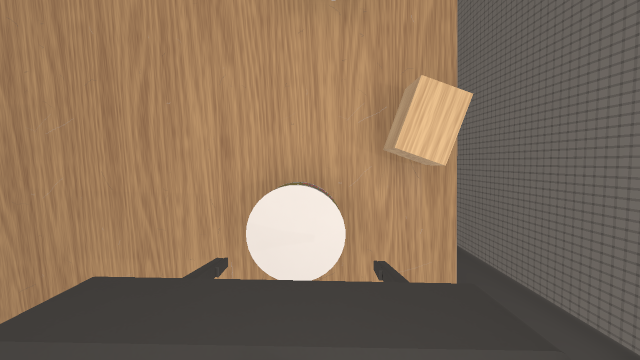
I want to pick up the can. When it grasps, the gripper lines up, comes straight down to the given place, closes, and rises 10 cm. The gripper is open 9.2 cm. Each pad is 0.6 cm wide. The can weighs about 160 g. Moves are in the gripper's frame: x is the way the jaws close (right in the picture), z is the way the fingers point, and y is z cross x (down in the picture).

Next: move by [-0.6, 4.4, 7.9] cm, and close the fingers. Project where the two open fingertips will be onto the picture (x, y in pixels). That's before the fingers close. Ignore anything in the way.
[252, 273] and [348, 275]

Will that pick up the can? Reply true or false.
false
